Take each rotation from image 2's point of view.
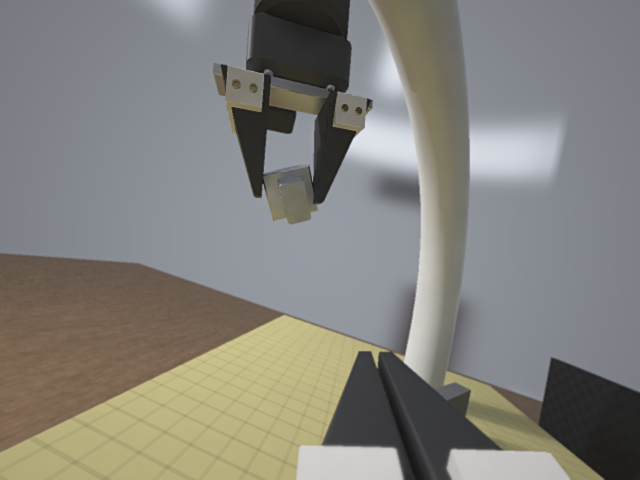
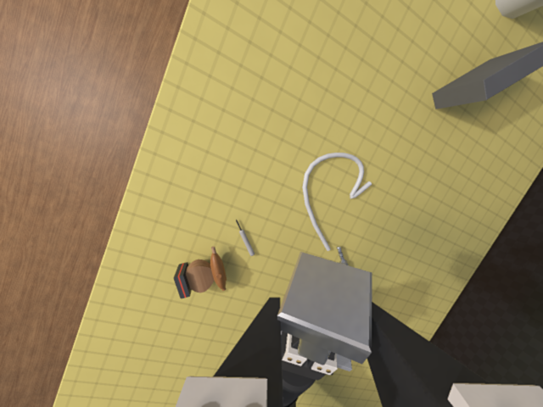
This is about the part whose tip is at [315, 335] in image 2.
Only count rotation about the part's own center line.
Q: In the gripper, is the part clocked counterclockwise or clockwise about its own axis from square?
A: clockwise
